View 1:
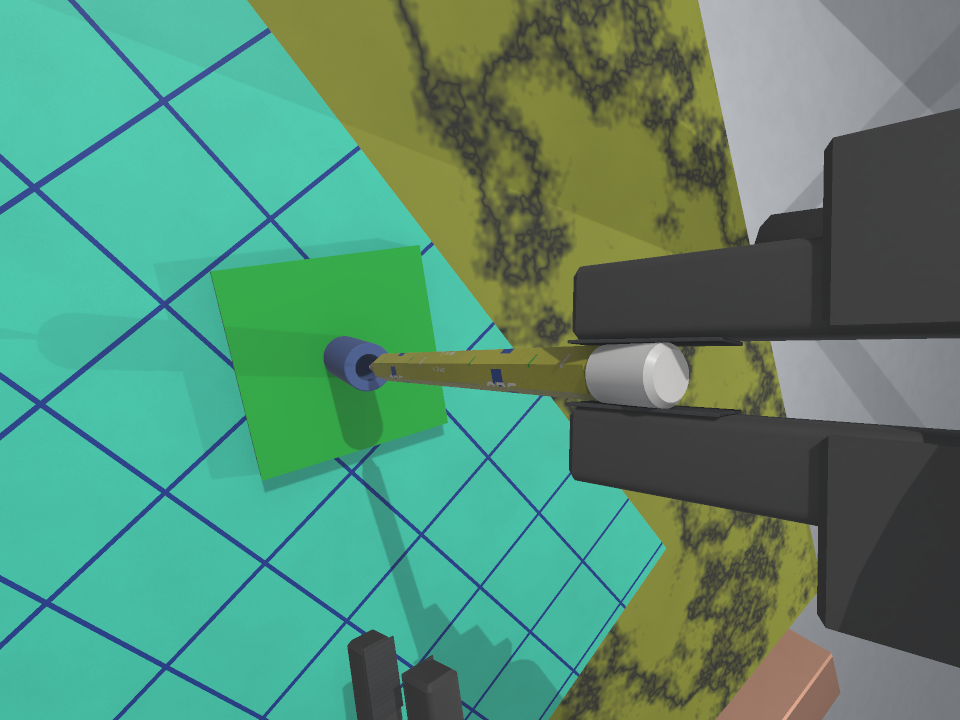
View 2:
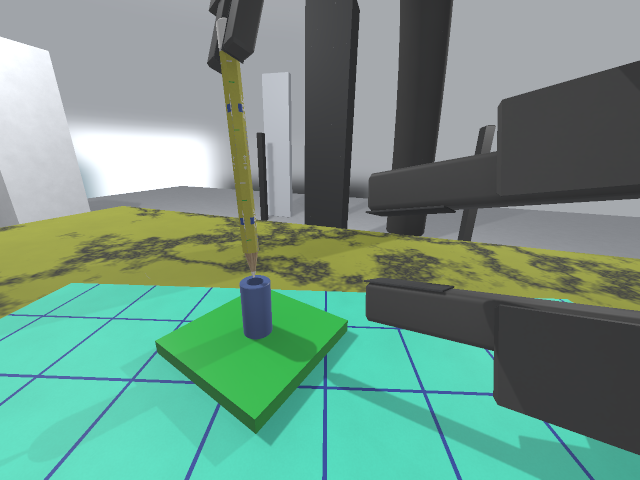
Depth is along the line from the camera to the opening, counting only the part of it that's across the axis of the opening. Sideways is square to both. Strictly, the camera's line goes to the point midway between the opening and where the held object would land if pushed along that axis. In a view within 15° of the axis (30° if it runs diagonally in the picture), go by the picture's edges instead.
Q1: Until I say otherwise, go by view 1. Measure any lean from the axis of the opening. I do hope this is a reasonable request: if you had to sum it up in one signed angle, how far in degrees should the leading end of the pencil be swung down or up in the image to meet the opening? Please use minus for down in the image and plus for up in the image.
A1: +7°
